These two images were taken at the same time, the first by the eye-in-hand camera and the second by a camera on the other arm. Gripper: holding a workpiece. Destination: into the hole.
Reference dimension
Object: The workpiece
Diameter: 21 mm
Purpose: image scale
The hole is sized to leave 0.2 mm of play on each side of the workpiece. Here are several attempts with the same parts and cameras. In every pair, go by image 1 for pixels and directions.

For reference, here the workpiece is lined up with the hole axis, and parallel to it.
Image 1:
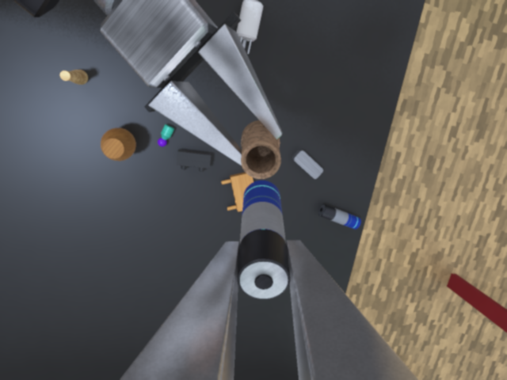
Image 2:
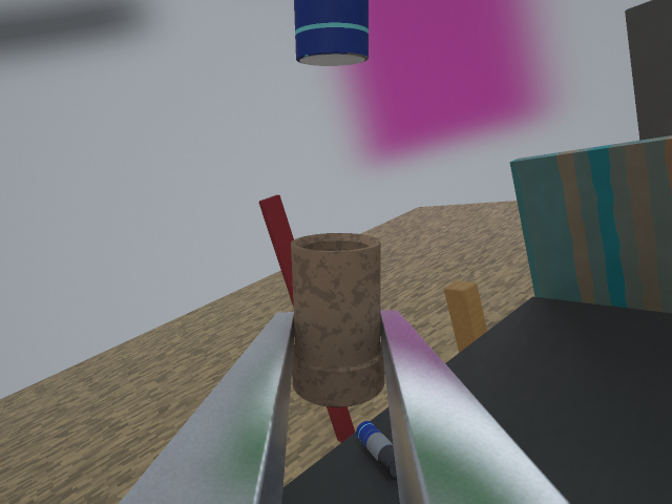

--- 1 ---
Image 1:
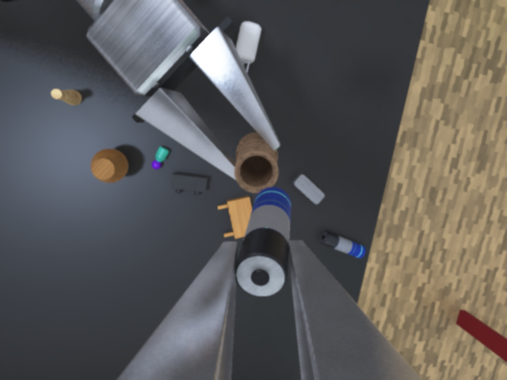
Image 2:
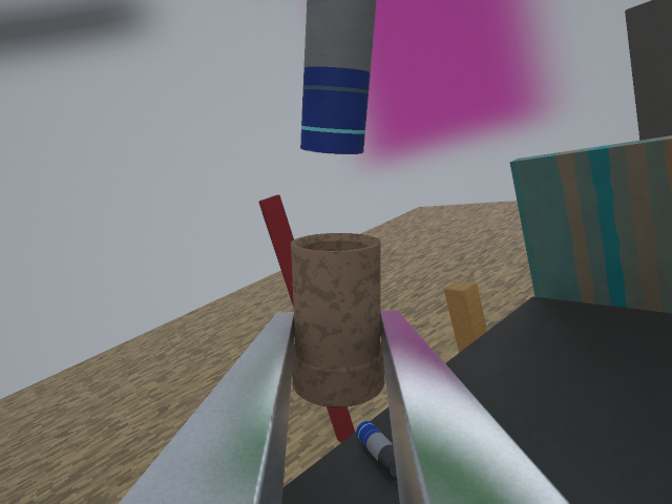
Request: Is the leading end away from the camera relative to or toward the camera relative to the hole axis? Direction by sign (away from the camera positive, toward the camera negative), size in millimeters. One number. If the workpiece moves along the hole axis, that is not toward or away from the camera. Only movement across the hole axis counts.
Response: 10.1
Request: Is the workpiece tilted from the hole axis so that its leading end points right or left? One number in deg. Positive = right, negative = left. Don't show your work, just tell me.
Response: 6
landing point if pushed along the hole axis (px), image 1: (271, 186)

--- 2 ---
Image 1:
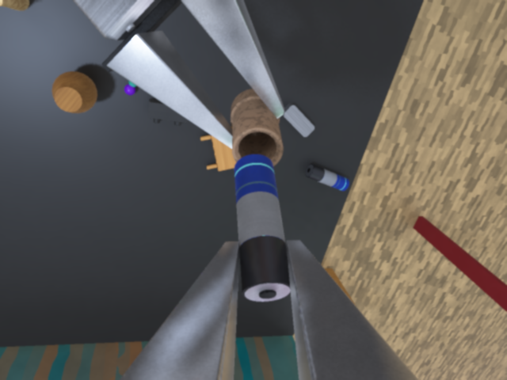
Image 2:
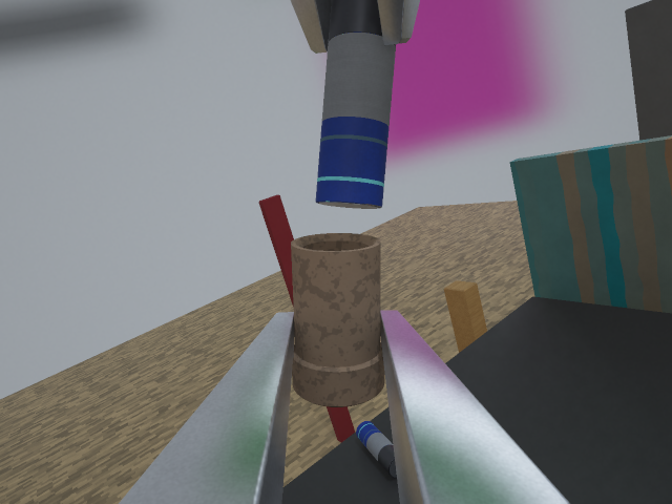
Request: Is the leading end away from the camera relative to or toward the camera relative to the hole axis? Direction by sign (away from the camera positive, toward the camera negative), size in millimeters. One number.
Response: 3.4
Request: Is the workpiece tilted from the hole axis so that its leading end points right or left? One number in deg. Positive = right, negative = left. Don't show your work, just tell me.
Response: -2
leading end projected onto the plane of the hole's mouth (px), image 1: (252, 156)

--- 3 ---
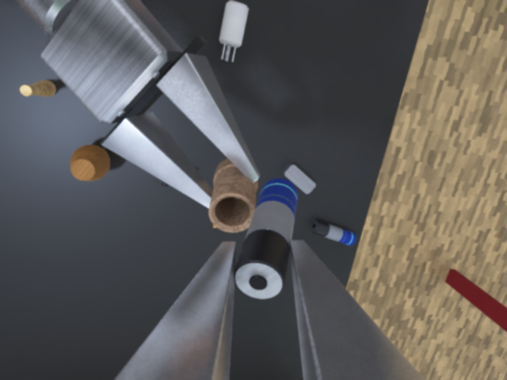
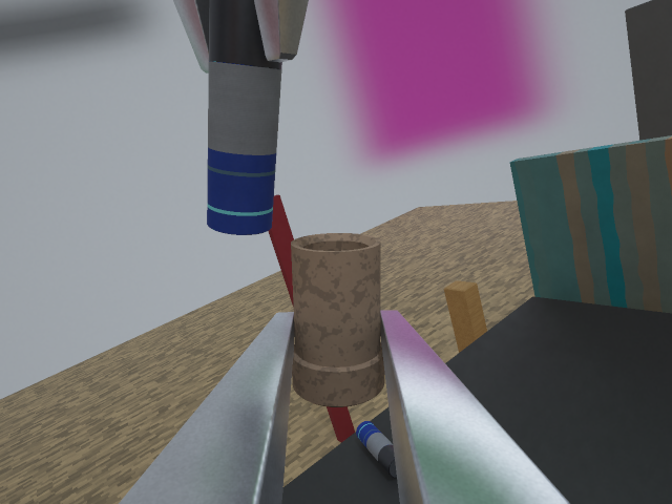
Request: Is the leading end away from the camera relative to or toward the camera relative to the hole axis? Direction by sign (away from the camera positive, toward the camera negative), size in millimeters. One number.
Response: -16.5
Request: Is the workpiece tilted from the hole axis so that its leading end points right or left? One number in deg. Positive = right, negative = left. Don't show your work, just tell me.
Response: 10
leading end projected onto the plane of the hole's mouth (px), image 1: (279, 190)

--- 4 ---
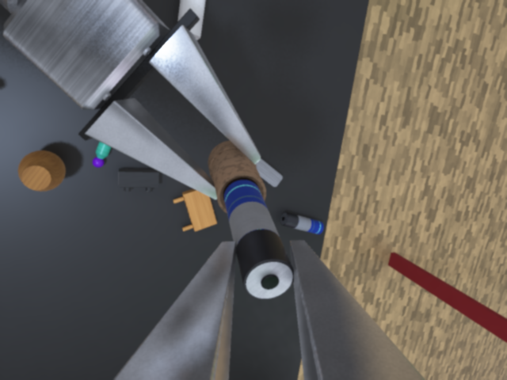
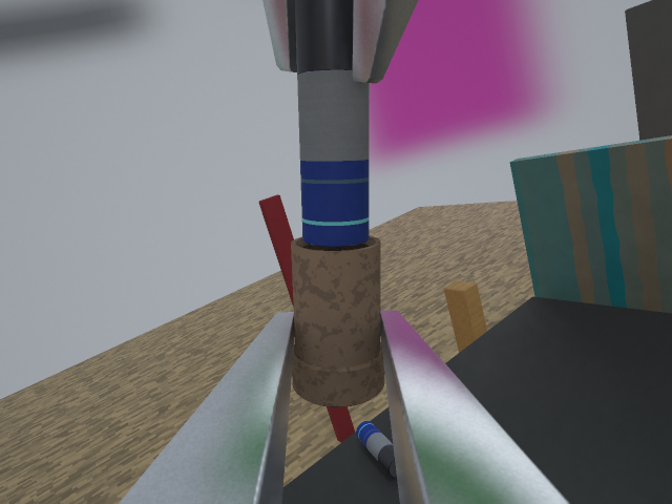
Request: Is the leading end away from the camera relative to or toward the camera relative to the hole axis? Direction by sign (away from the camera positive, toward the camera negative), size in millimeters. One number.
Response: 0.0
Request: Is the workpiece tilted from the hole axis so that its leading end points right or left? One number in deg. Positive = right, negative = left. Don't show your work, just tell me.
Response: 0
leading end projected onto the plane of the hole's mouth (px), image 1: (242, 195)

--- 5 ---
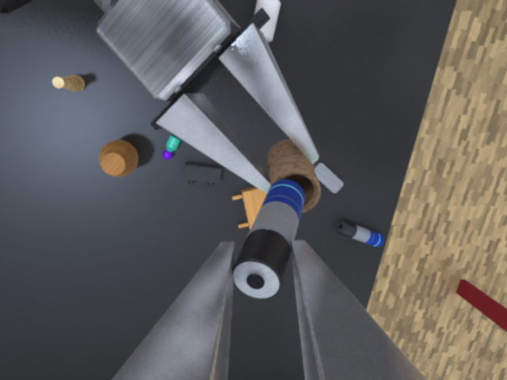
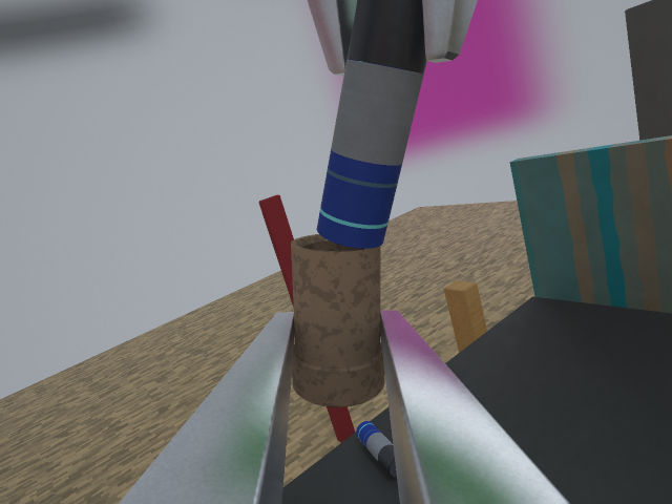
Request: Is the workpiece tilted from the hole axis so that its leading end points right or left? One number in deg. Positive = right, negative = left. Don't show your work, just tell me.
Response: 14
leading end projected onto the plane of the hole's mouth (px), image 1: (286, 193)
